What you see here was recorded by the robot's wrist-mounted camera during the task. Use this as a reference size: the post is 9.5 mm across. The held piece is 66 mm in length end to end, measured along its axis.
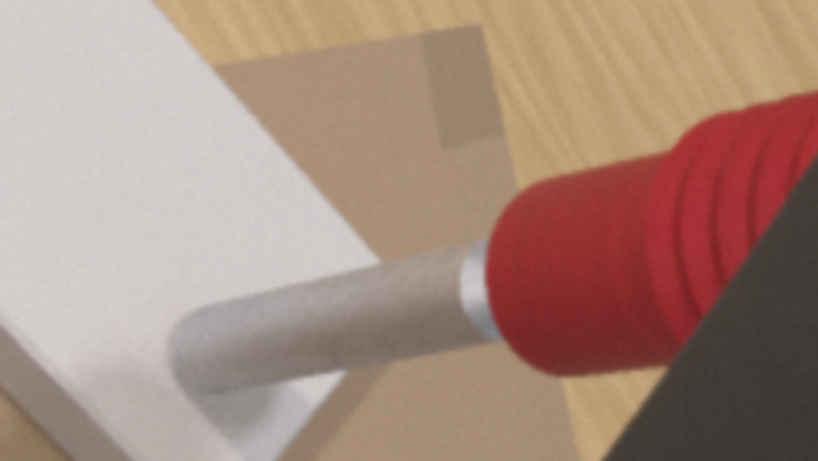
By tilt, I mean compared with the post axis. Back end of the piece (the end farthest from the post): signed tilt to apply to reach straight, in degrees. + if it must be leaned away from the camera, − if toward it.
3°
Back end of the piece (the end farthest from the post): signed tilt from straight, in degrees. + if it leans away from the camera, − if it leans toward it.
-3°
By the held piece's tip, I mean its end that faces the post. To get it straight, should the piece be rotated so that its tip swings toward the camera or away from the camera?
Toward the camera
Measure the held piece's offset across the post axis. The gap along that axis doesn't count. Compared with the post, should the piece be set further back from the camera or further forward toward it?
Further back
